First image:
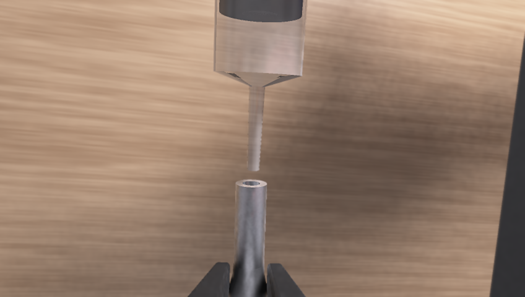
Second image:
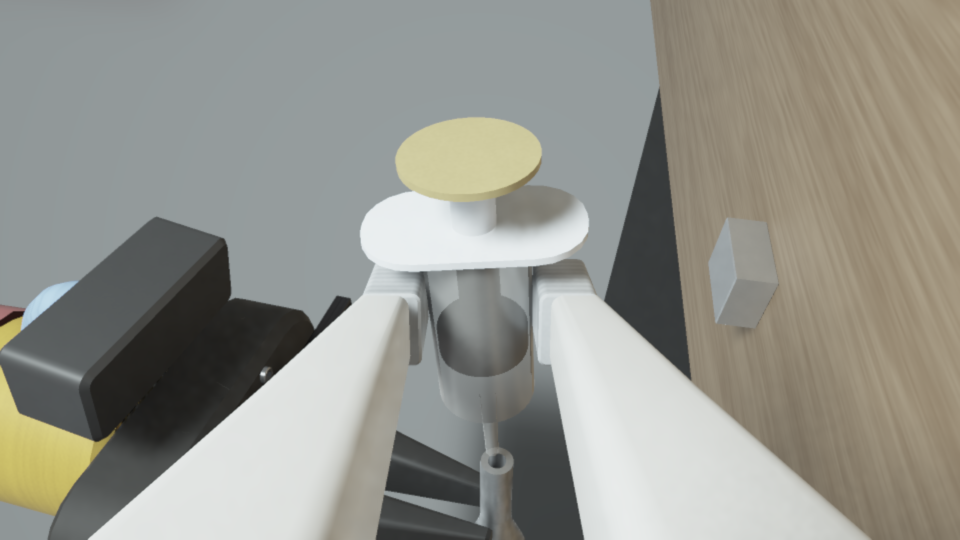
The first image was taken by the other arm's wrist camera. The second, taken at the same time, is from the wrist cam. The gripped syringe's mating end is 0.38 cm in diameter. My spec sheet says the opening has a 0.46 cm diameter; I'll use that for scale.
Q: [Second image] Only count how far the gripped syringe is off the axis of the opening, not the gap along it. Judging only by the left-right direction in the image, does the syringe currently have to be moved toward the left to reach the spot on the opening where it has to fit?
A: No
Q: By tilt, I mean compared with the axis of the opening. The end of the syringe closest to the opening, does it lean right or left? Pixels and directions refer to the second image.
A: It leans right.
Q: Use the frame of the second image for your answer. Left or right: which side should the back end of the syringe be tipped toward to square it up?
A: Right
